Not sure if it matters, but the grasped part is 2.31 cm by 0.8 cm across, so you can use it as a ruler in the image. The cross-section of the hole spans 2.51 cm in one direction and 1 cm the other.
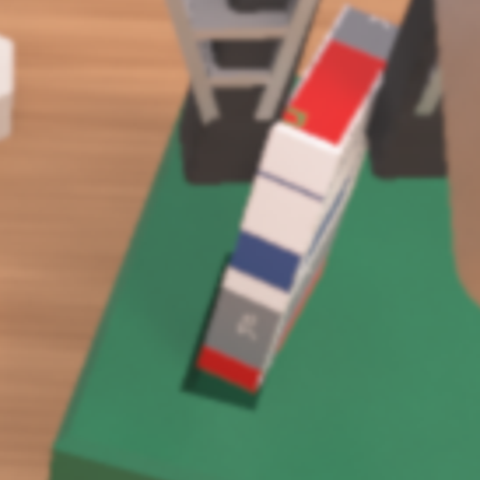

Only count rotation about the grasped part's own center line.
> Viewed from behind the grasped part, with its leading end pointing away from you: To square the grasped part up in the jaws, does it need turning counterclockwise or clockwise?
counterclockwise
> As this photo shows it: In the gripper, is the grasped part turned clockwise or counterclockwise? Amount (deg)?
31 degrees clockwise
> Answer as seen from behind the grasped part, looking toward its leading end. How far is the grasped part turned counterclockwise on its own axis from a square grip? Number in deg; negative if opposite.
-31
